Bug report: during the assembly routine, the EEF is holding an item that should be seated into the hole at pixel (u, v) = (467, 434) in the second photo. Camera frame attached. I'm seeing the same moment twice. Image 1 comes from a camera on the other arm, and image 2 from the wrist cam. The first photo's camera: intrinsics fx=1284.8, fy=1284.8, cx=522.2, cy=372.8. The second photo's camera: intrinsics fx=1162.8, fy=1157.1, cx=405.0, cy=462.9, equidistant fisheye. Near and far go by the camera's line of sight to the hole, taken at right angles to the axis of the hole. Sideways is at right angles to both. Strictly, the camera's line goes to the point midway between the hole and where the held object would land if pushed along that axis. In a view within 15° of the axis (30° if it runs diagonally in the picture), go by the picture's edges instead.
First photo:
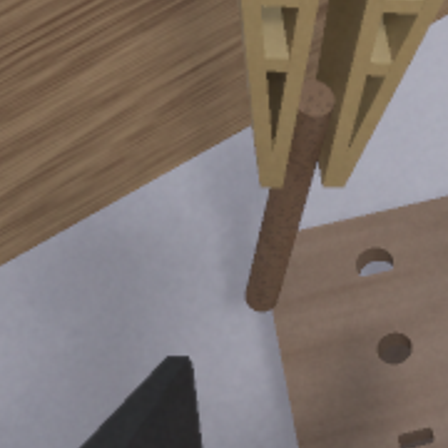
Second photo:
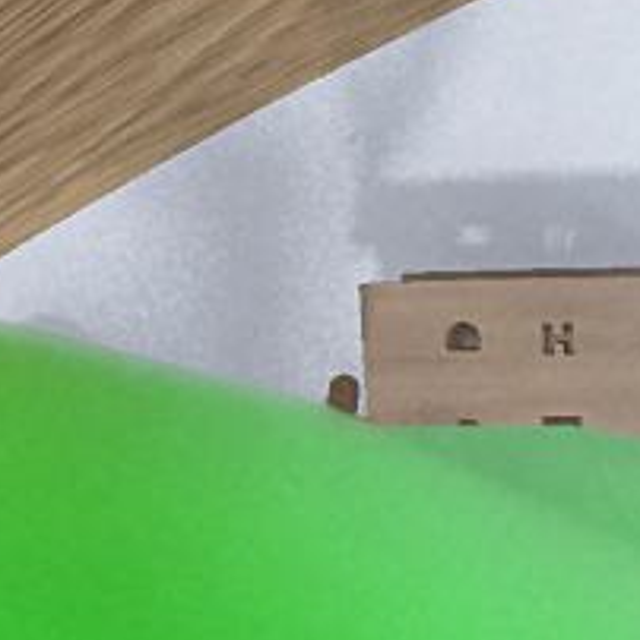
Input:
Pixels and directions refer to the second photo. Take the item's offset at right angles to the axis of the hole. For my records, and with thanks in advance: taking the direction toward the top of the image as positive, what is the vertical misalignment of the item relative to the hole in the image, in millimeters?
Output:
+22 mm
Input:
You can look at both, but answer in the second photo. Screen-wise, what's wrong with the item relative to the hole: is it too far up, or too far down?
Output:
It's too far up on the screen.
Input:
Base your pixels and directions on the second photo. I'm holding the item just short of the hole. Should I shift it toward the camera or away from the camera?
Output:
I should shift it toward the camera.
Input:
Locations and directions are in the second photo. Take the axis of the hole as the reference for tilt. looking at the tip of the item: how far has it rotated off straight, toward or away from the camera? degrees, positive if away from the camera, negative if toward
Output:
+12°
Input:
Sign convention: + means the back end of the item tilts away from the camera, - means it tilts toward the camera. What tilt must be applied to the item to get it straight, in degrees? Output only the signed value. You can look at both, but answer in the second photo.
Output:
+12
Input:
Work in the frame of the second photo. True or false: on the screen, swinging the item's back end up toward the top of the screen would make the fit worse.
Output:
False
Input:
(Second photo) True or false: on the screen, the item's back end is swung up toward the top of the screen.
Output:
False
